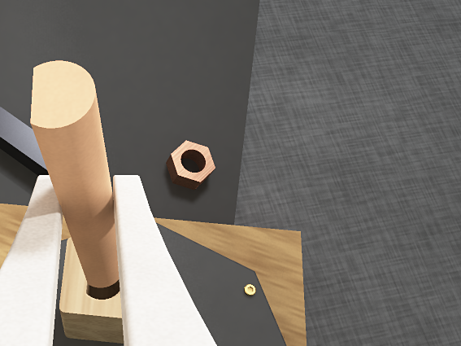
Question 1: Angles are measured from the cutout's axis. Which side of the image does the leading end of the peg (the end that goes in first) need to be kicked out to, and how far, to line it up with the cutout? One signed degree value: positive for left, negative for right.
5.9°
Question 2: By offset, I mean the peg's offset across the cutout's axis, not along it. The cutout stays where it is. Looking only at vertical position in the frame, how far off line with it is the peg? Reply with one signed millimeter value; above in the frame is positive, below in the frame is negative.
-5 mm
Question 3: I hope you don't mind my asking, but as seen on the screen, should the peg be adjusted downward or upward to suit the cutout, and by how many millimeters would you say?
Upward, 5 mm
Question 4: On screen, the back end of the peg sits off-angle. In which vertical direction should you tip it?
Down
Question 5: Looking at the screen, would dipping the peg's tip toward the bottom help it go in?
No
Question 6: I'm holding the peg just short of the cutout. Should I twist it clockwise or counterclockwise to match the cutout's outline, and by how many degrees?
Clockwise, 5.7 degrees.
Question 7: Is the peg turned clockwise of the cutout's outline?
No.
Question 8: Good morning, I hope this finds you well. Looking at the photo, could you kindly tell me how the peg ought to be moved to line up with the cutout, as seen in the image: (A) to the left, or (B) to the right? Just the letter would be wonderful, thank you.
B
